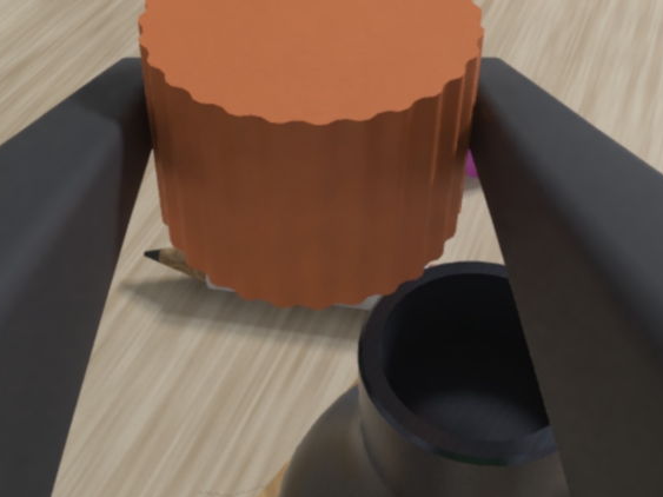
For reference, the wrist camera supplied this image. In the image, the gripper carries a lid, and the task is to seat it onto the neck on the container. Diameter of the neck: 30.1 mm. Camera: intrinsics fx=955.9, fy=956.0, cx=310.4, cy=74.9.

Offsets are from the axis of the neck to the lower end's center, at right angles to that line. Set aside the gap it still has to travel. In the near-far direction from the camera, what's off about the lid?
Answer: It's too far from the camera.

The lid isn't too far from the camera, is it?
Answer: Yes, it is.

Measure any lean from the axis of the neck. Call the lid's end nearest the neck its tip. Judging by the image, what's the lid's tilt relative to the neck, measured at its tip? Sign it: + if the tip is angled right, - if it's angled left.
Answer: -3°

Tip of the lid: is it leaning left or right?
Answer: Left.
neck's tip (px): (480, 349)
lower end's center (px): (310, 191)
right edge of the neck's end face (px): (600, 352)
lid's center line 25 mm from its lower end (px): (310, 20)
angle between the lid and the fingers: 73°
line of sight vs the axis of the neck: 38°
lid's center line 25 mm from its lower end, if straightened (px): (297, 20)
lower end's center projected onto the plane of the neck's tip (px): (318, 283)
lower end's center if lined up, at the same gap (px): (487, 255)
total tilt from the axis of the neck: 3°
